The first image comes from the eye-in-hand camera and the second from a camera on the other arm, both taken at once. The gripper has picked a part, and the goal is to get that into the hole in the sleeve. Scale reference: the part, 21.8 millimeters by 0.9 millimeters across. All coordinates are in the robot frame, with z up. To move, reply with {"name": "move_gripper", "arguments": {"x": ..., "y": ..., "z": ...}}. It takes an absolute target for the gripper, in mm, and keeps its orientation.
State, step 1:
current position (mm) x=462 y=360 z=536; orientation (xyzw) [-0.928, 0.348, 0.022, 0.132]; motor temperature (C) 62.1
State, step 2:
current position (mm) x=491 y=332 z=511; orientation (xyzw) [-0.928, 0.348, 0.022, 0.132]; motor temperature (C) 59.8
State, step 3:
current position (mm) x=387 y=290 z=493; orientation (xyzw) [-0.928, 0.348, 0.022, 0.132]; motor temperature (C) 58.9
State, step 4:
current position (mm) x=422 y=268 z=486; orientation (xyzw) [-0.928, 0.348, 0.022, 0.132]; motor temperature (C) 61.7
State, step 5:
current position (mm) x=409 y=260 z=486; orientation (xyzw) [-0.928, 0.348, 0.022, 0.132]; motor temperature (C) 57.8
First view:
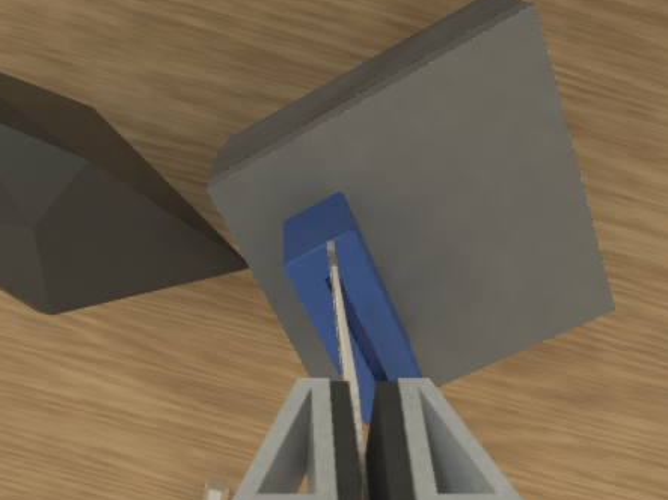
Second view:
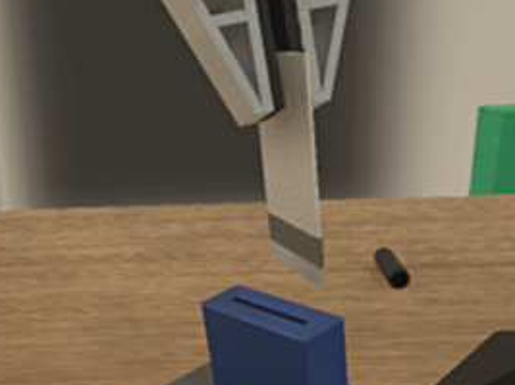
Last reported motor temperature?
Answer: 57.8 C
